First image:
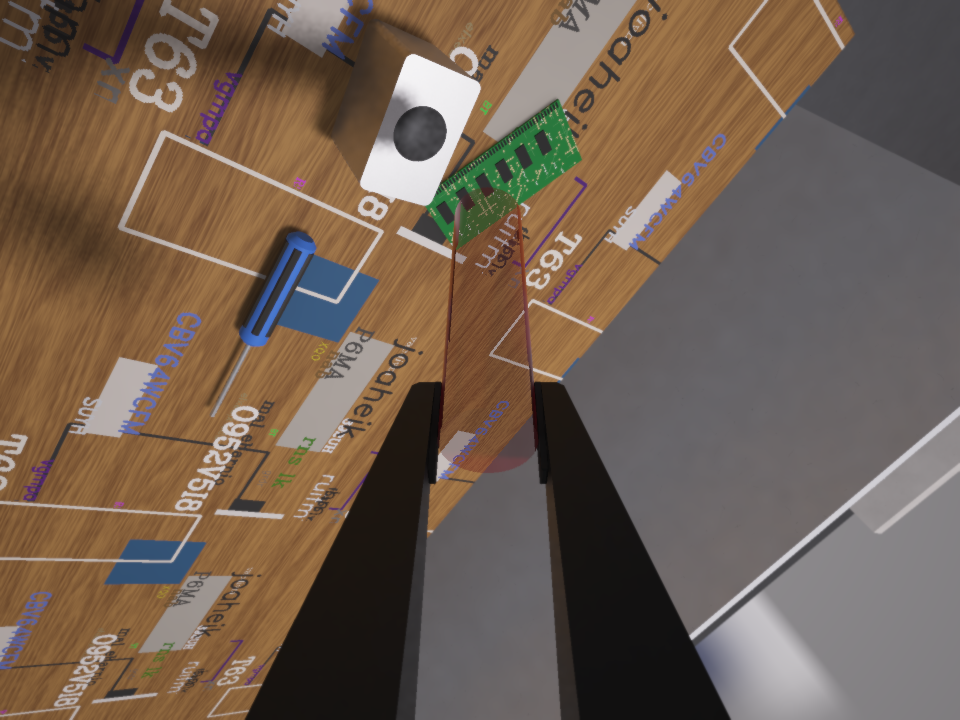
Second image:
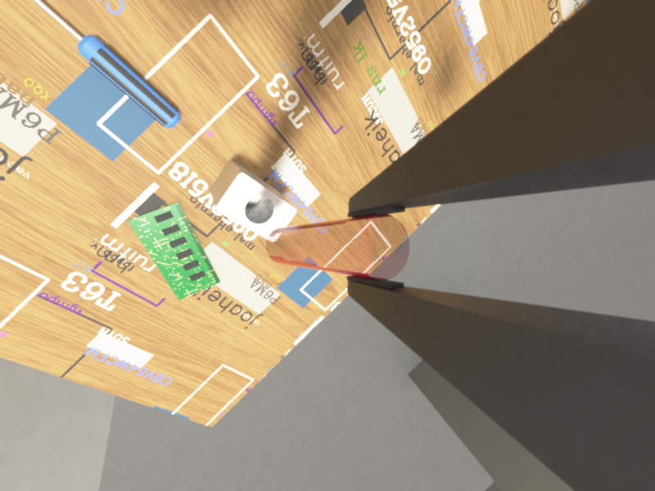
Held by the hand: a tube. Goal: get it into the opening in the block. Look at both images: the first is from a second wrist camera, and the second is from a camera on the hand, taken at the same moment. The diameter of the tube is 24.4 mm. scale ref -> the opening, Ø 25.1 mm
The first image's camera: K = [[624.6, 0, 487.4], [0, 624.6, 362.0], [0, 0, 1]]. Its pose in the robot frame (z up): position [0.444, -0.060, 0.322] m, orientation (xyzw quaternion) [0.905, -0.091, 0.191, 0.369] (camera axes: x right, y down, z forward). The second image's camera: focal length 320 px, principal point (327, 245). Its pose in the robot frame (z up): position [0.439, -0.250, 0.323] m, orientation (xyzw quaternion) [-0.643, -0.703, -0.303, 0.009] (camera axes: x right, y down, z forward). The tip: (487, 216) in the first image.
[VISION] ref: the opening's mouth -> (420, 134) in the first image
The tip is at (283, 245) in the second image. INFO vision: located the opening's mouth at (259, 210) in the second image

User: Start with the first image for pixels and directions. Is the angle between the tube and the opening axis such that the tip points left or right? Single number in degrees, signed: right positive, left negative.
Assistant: +24
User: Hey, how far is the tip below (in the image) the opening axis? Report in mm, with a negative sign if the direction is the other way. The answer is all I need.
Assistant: +1.0
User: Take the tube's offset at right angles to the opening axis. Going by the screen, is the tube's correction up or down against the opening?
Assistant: The correction is up on the screen.
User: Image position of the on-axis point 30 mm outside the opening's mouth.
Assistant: (445, 163)
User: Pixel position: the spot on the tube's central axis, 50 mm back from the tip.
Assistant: (487, 298)
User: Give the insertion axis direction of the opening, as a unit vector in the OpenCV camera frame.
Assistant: [-0.41, -0.63, 0.65]
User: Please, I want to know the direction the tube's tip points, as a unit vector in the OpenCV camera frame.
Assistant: [0.00, -0.68, 0.73]
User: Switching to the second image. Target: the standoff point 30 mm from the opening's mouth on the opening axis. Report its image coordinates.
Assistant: (268, 222)
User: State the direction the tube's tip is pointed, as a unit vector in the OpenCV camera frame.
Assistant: [-0.47, 0.00, 0.88]
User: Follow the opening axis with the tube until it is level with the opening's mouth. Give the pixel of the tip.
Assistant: (258, 209)
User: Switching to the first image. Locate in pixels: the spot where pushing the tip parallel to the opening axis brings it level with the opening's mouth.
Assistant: (419, 137)
